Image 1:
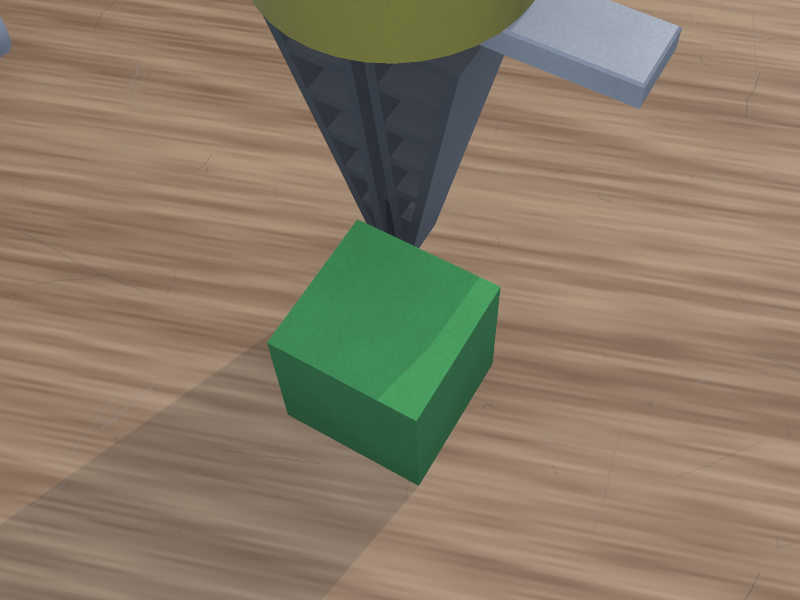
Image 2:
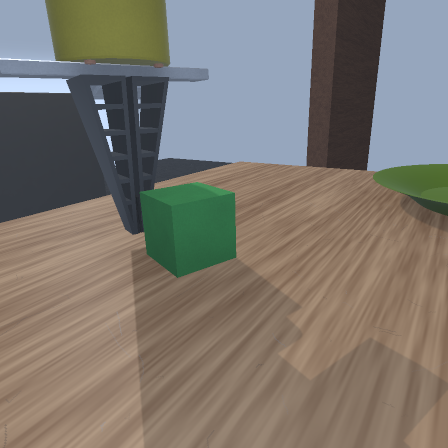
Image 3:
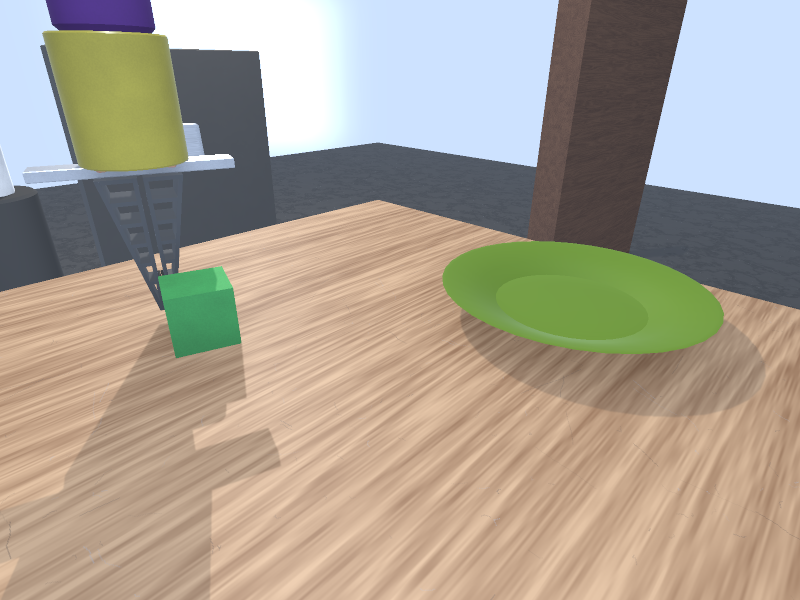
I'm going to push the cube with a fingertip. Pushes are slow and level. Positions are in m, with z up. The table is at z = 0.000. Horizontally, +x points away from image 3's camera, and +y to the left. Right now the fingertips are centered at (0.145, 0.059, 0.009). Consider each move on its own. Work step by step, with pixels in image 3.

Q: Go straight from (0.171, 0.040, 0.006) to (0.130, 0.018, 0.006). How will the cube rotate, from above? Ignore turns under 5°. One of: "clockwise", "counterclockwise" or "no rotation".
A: Center of mass: (199, 310)
Path: (213, 292) to (225, 320)
Looking along the push, its line passes 0.013 m left of the center of mass.
Pushing on the left turns it clockwise.
Answer: clockwise

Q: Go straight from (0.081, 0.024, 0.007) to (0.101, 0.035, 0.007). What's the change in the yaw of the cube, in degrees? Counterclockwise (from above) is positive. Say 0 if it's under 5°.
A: Center of mass: (199, 310)
Path: (182, 363) to (178, 343)
Looking along the push, its line passes 0.015 m left of the center of mass.
Pushing on the left turns it clockwise.
Answer: -11
